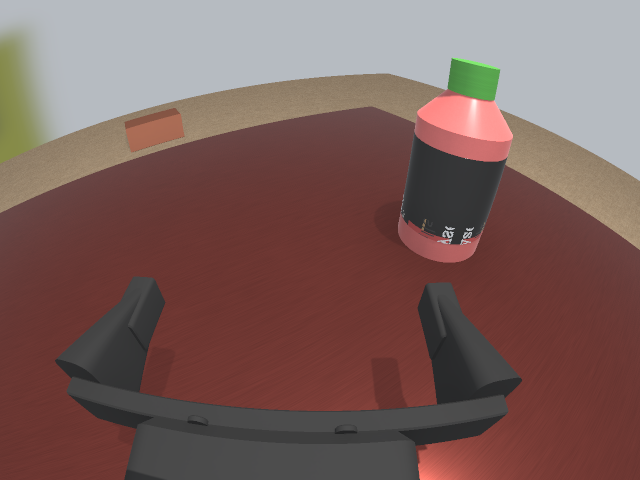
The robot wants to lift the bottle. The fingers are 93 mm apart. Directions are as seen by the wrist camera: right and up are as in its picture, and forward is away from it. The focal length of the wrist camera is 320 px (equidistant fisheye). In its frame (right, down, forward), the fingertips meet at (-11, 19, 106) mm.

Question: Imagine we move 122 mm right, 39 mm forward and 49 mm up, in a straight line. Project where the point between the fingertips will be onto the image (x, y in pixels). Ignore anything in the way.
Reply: (526, 183)

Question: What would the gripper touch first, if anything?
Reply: Nothing

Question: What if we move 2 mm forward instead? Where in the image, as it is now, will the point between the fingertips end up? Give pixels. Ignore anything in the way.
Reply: (286, 295)

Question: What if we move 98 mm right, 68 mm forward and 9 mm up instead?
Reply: (467, 256)

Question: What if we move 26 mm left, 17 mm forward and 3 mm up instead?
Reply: (225, 279)

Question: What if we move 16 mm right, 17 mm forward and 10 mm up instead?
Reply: (333, 262)

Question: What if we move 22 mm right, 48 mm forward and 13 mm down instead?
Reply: (342, 305)

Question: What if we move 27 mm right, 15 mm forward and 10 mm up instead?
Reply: (360, 264)

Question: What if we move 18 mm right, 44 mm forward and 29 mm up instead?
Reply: (333, 218)

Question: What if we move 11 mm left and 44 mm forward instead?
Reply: (272, 280)
